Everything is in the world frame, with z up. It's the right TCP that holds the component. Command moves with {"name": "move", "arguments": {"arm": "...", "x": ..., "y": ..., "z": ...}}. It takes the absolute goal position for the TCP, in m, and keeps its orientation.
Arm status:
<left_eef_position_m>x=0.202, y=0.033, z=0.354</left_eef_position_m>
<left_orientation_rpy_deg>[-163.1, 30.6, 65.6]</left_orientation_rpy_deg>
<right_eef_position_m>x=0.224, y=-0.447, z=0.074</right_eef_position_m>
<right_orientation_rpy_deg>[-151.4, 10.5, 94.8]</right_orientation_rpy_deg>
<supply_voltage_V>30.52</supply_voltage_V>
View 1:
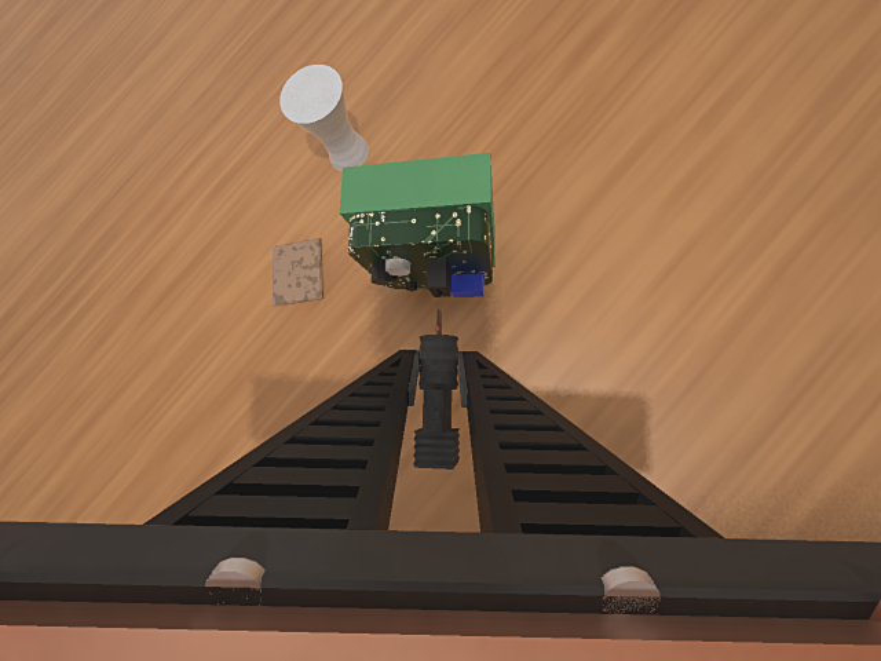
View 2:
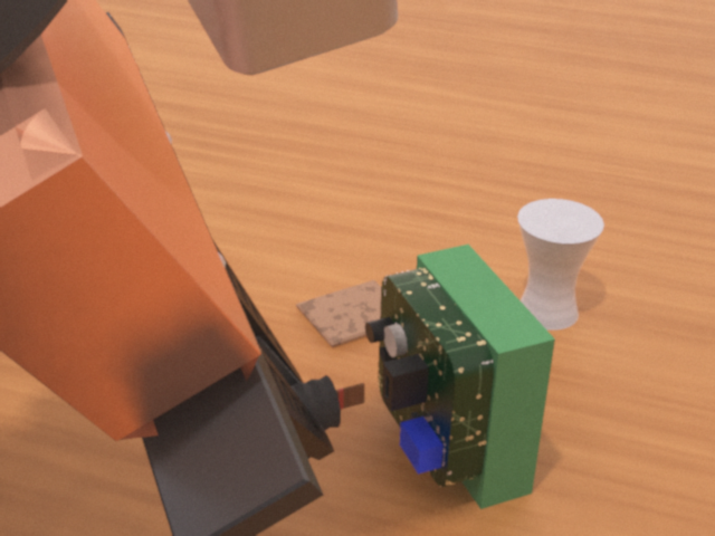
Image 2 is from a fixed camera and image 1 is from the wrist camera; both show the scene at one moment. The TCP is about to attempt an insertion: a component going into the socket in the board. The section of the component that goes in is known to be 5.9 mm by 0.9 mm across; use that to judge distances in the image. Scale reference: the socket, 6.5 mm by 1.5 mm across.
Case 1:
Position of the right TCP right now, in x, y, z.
x=0.224, y=-0.447, z=0.074
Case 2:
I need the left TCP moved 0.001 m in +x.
{"name": "move", "arguments": {"arm": "left", "x": 0.203, "y": 0.033, "z": 0.354}}
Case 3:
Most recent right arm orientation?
[-151.4, 10.5, 94.8]
